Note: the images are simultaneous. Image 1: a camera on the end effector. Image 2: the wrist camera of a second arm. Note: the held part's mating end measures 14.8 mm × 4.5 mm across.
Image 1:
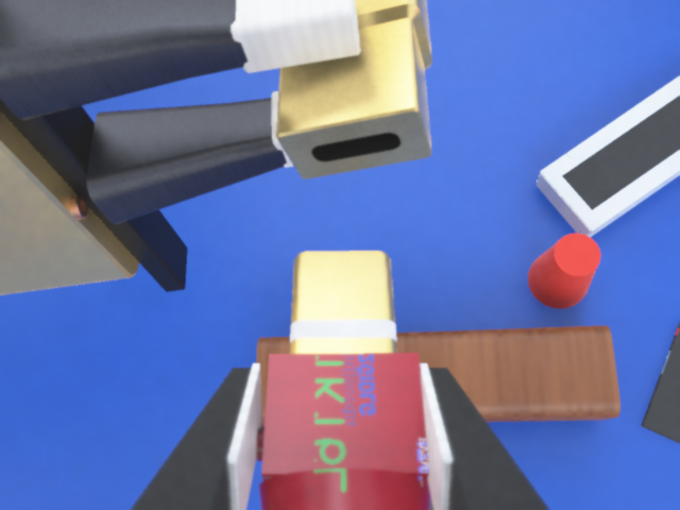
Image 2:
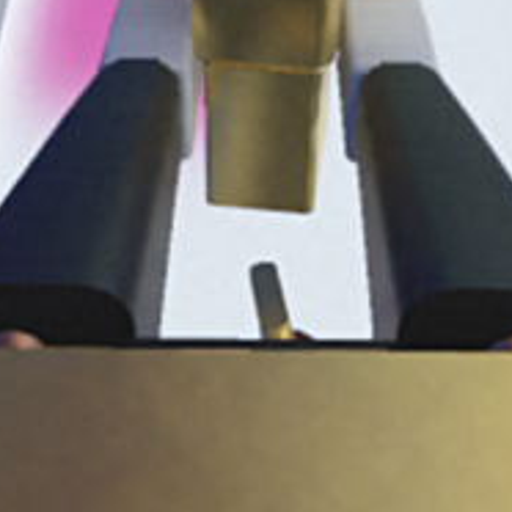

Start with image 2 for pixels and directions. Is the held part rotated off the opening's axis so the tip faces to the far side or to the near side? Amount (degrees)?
2° to the near side
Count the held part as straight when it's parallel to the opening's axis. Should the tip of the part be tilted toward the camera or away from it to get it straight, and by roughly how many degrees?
Away from the camera, 2°
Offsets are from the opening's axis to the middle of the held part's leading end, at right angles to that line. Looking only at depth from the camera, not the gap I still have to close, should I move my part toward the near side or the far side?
Toward the far side.
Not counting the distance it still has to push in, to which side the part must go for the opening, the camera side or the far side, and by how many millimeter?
To the far side, 2 mm.
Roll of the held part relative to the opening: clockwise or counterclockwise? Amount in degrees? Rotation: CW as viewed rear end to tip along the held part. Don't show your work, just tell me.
17° clockwise
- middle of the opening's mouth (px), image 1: (355, 147)
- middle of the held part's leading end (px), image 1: (342, 259)
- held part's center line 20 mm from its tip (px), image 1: (343, 378)
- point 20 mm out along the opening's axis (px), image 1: (357, 253)
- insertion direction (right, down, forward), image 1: [0.00, -0.88, 0.47]
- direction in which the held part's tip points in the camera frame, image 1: [-0.01, -0.80, 0.60]
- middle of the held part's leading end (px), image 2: (268, 293)
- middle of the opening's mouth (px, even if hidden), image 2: (271, 160)
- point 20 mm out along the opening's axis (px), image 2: (268, 277)
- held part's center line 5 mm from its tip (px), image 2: (272, 319)
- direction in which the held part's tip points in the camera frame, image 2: [-0.13, -0.86, -0.50]
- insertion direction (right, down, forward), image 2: [0.02, -0.88, -0.47]
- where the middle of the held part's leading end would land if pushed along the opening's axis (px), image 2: (271, 170)
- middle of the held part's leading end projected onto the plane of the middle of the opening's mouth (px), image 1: (341, 149)
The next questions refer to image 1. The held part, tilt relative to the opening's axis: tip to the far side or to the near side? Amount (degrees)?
9° to the far side
